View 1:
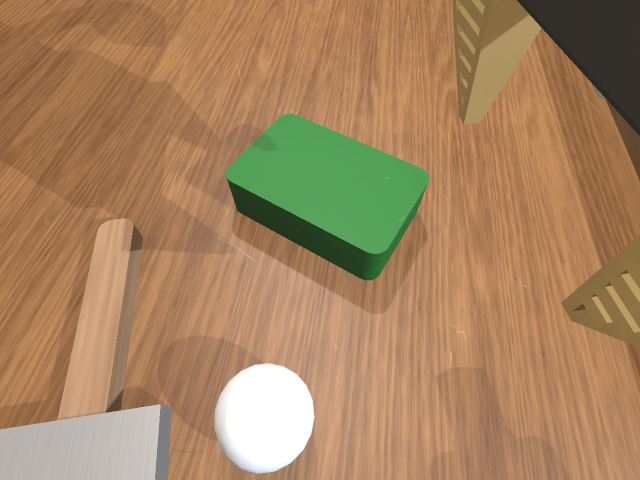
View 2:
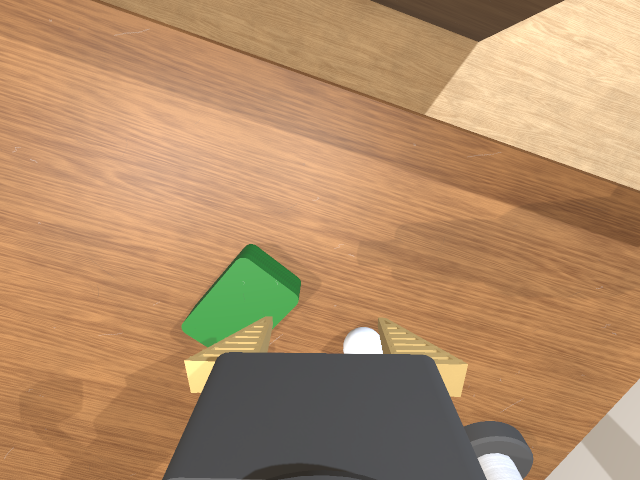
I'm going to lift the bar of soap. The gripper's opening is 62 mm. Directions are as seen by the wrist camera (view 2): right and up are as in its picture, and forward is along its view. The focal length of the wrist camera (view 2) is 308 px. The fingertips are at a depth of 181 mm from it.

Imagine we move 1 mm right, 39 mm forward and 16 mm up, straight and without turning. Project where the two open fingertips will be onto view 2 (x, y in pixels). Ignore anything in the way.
[282, 284] and [368, 285]

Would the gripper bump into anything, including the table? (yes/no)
no
